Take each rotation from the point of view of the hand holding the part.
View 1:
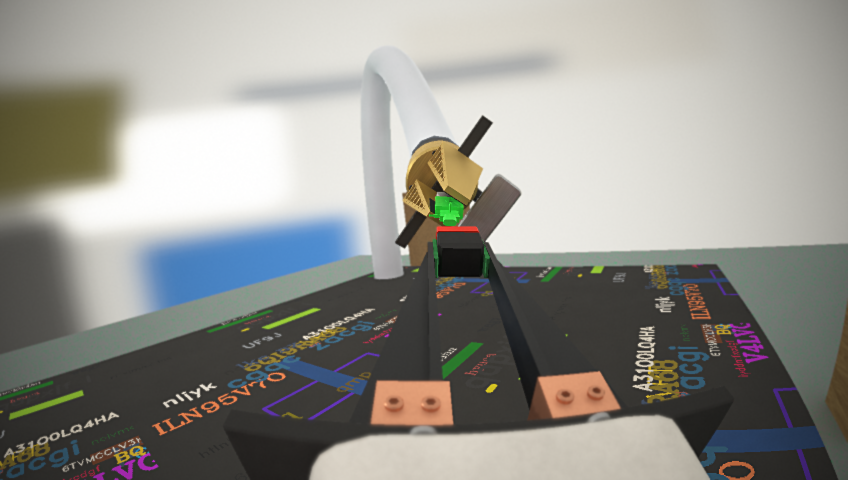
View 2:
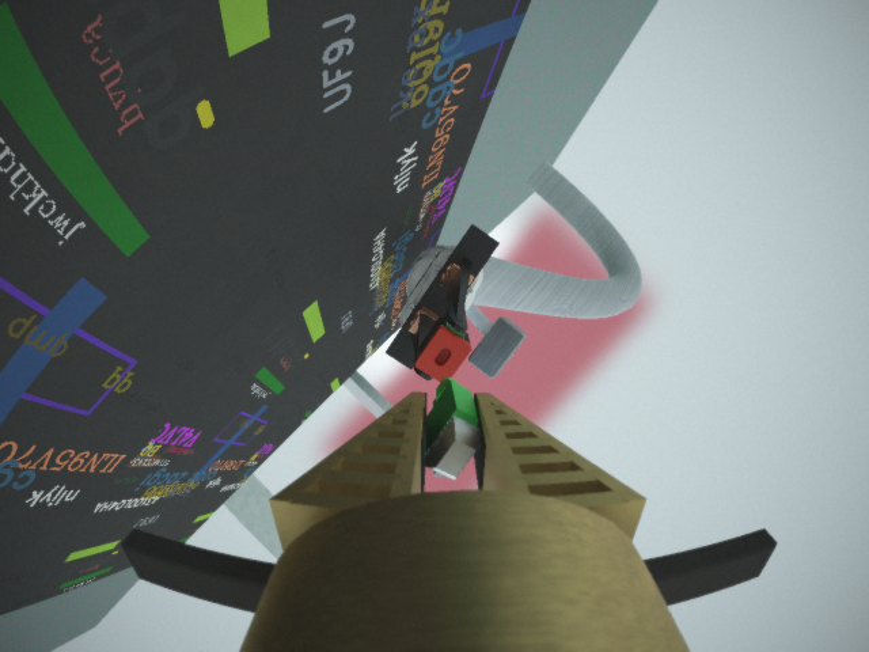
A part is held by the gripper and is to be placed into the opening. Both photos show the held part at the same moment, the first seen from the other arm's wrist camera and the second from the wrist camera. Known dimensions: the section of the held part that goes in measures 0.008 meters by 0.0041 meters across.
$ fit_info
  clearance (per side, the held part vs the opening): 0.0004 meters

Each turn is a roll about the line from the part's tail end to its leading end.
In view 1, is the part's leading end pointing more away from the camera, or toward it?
toward
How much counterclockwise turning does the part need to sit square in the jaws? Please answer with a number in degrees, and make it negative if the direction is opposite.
30
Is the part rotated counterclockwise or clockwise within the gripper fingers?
clockwise
